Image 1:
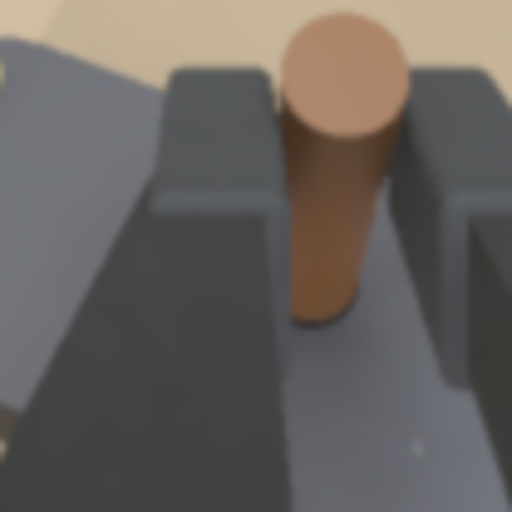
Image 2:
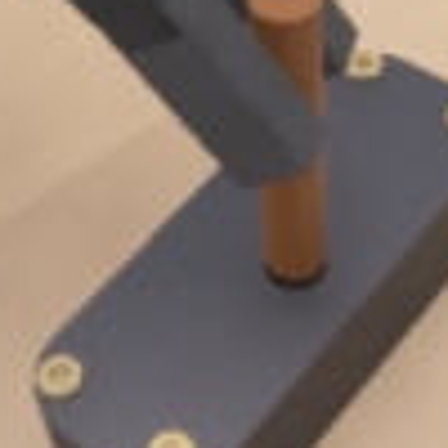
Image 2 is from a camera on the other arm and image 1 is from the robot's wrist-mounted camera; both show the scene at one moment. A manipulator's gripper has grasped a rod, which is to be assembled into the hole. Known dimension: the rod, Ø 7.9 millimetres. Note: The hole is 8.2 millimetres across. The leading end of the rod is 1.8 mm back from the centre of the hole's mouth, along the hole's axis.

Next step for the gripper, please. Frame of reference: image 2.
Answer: It's lined up and straight, so slide it straight in.

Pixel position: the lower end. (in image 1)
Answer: (311, 271)

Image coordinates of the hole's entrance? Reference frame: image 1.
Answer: (310, 278)

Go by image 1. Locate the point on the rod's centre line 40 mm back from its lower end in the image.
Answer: (339, 105)

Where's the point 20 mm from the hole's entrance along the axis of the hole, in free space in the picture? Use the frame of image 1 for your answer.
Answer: (322, 207)

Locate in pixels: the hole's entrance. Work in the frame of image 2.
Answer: (295, 264)

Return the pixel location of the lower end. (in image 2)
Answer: (295, 255)

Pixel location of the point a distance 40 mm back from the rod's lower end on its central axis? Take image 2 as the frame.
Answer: (286, 34)

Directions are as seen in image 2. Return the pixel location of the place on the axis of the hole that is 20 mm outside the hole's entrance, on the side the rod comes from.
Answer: (291, 165)

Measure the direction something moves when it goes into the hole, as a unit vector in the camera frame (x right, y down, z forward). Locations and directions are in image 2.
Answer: [-0.02, 0.62, 0.78]

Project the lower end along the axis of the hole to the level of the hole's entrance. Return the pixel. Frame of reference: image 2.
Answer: (296, 264)

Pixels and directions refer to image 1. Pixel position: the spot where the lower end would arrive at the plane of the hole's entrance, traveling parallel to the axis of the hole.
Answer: (310, 277)
